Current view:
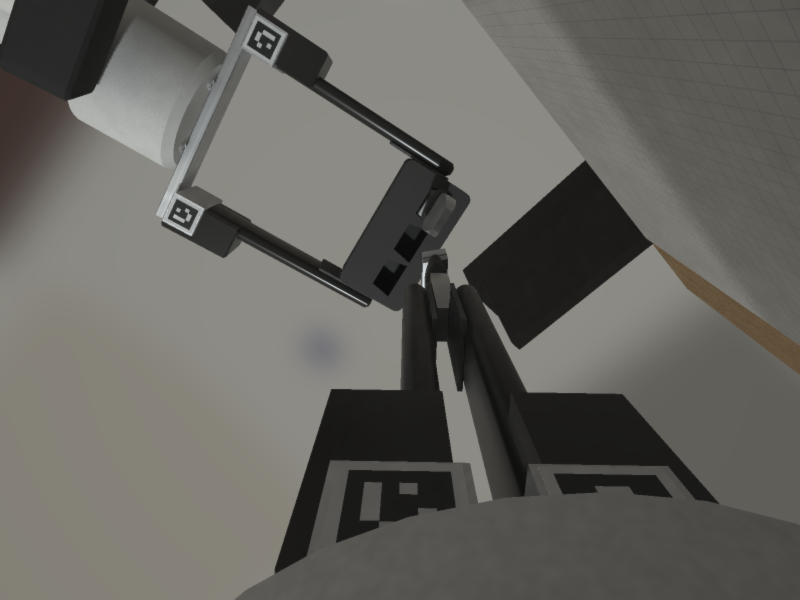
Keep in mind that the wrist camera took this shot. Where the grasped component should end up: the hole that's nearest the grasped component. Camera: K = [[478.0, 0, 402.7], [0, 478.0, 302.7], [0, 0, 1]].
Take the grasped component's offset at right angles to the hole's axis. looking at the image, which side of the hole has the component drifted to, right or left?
right

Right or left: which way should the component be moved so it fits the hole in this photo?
left

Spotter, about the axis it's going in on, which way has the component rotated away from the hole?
Counterclockwise

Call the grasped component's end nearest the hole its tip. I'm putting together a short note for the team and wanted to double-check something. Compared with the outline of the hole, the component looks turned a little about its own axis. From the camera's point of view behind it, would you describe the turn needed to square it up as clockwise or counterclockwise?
Clockwise

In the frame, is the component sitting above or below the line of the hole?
Above

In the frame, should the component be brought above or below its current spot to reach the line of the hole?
Below

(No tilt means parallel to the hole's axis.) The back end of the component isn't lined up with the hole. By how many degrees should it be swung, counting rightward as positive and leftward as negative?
+3°
